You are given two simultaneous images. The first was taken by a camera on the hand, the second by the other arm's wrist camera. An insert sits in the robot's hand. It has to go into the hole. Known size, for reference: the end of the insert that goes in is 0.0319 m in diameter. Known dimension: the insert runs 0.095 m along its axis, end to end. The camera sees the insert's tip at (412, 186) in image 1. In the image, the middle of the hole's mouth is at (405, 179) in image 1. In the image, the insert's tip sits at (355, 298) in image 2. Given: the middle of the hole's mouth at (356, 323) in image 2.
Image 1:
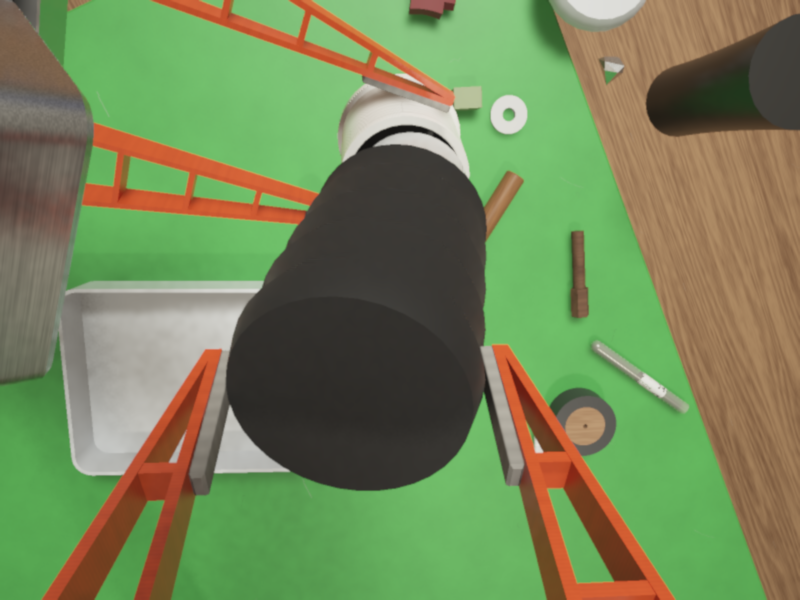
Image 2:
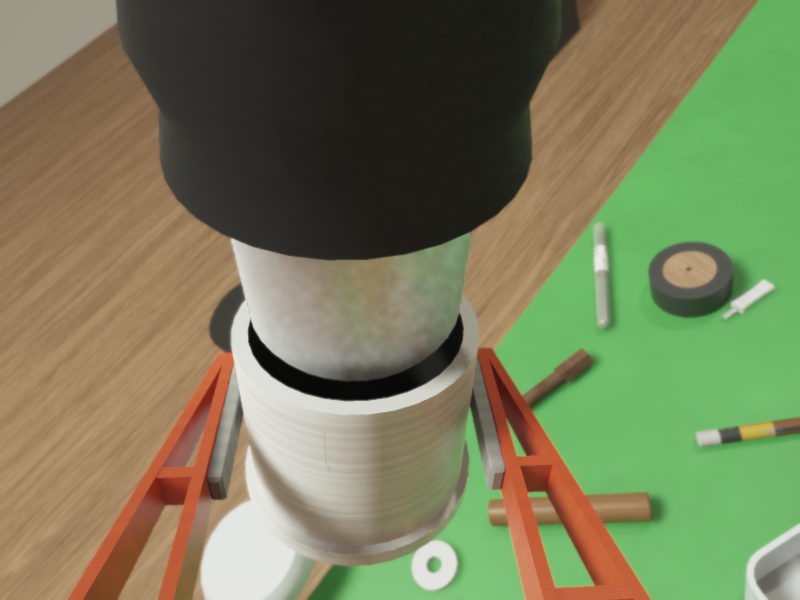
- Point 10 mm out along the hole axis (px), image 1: (407, 195)
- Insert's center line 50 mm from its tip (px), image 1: (387, 268)
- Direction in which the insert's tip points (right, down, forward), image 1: [0.12, -0.52, 0.85]
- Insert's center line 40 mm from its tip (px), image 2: (345, 44)
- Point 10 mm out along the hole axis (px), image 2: (355, 269)
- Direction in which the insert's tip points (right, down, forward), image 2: [-0.03, 0.66, 0.75]
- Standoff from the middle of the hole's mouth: 3.2 mm
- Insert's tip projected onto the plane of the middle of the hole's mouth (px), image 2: (356, 314)
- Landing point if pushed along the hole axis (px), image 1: (411, 181)
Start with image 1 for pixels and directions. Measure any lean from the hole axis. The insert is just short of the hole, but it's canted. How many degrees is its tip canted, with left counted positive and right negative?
-9.6°
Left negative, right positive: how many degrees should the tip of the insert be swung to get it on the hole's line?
-9.6°
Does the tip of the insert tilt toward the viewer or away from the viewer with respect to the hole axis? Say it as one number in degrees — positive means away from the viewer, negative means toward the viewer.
6.4
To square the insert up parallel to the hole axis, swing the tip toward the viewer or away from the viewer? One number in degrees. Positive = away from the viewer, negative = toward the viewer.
-6.4
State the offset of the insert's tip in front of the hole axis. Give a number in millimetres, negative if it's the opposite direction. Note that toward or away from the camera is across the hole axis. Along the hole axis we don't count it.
-0.9
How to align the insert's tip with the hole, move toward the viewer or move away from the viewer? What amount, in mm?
Toward, 0.9 mm
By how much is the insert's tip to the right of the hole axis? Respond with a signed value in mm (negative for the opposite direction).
1.8
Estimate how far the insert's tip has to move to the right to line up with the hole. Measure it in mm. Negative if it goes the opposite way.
-1.8
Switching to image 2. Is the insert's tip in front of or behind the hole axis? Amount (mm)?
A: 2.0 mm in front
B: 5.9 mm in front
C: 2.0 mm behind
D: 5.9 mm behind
C
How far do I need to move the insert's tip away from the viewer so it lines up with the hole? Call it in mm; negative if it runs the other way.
-2.0
